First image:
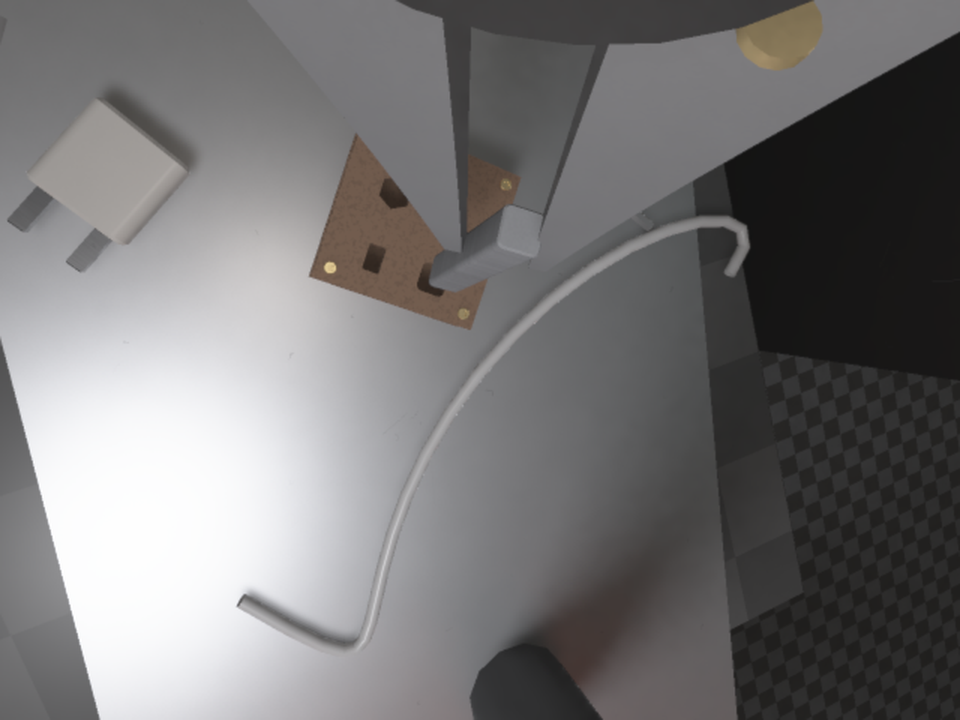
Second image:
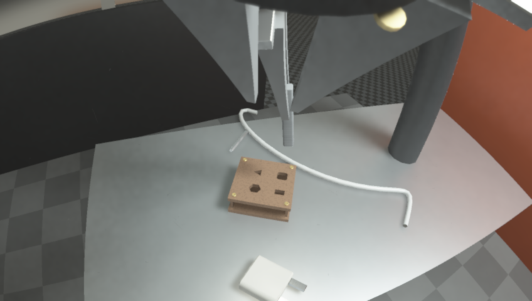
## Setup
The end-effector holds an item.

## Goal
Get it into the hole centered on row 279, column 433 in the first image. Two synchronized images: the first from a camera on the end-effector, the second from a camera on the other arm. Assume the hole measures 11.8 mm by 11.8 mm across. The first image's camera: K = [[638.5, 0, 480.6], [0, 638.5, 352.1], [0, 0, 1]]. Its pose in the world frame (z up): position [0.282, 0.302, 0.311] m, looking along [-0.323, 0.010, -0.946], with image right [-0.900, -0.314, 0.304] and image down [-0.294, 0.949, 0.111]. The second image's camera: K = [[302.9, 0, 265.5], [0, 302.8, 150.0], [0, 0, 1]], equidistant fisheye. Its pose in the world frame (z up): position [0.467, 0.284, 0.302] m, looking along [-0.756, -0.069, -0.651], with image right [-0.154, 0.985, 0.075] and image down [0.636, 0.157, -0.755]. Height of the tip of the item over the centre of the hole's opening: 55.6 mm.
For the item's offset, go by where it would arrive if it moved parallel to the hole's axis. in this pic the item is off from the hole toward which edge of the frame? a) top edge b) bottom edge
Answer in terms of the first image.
a
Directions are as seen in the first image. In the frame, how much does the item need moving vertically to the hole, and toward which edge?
2 mm, toward the bottom edge
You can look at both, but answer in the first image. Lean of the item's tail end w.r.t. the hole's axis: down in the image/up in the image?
up
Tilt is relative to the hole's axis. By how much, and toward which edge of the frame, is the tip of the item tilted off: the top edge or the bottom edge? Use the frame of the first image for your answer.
8.2° toward the bottom edge
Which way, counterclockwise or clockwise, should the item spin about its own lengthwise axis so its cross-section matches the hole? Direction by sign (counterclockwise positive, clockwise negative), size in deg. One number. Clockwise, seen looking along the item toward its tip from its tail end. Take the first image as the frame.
-4.1
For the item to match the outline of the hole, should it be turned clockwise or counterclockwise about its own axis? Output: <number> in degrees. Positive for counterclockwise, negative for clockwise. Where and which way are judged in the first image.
-4.1
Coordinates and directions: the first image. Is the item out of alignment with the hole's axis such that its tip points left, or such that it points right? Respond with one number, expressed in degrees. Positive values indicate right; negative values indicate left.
-0.7
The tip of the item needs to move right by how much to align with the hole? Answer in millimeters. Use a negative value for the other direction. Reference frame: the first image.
+9
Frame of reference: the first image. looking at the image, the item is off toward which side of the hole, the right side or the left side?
the left side
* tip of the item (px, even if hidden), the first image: (446, 273)
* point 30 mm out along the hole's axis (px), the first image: (452, 279)
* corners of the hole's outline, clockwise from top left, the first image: (424, 260), (451, 270), (442, 298), (415, 288)
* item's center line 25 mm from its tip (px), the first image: (470, 260)
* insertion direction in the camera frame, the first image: [-0.30, -0.11, 0.95]
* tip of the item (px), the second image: (288, 143)
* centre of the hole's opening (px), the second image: (282, 176)
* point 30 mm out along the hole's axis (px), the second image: (285, 156)
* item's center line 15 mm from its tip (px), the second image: (288, 131)
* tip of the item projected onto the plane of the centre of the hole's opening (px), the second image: (282, 182)
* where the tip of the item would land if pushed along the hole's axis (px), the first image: (411, 274)
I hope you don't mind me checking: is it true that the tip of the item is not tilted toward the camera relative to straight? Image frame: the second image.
Yes
